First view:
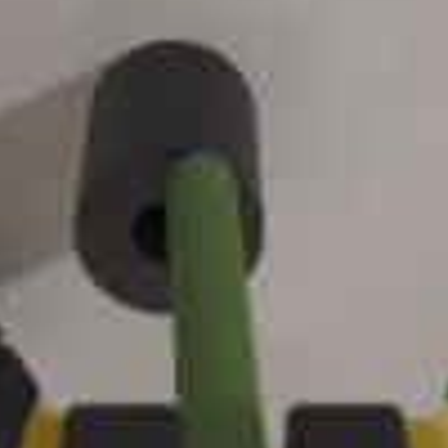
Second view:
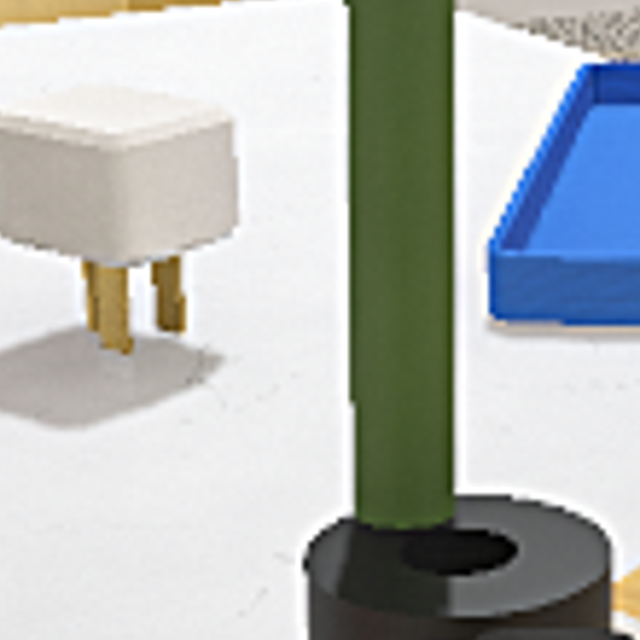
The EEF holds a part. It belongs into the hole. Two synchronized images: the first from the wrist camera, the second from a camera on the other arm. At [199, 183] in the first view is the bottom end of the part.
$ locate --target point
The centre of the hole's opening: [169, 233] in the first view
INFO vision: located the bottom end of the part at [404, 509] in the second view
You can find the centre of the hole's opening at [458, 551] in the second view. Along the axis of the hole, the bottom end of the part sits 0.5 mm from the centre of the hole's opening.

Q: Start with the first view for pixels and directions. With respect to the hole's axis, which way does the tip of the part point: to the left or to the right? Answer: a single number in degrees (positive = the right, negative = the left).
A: -2.3

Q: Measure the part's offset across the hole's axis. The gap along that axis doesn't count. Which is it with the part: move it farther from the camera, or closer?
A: Move it farther from the camera, 5.8 mm.

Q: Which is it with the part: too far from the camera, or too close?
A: Too close to the camera, 5.8 mm.
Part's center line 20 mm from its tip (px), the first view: [209, 289]
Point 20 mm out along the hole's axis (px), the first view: [165, 342]
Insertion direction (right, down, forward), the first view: [0.00, -0.46, 0.89]
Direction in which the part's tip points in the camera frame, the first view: [-0.04, -0.47, 0.88]
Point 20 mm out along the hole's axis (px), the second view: [450, 233]
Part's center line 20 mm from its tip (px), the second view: [402, 197]
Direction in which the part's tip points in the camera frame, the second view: [-0.02, 0.95, 0.30]
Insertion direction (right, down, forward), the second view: [0.00, 0.94, 0.33]
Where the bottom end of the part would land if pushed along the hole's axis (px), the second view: [404, 517]
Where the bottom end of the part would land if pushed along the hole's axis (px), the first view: [199, 180]
